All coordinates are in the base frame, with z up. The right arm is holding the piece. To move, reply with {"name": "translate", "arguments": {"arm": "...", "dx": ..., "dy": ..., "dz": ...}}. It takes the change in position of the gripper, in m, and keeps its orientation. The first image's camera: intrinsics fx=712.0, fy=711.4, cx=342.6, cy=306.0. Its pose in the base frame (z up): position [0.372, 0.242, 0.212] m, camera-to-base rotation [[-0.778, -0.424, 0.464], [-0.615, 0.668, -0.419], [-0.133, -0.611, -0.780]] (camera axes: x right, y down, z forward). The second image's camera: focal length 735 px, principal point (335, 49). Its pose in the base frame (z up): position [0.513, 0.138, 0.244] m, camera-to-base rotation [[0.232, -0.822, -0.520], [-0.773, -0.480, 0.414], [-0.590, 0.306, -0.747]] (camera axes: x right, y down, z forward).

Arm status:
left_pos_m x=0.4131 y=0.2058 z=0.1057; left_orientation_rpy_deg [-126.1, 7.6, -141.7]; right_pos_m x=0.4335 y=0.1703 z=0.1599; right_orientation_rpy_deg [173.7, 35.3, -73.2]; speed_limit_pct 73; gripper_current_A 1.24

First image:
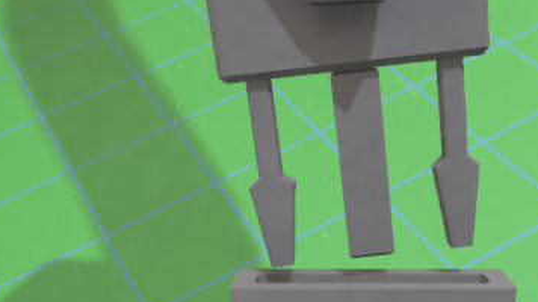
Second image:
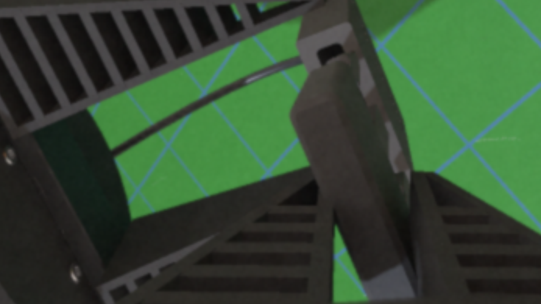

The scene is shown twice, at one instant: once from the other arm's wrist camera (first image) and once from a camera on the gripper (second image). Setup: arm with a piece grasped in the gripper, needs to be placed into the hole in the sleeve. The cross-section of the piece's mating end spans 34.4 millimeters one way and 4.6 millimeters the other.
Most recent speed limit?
73%
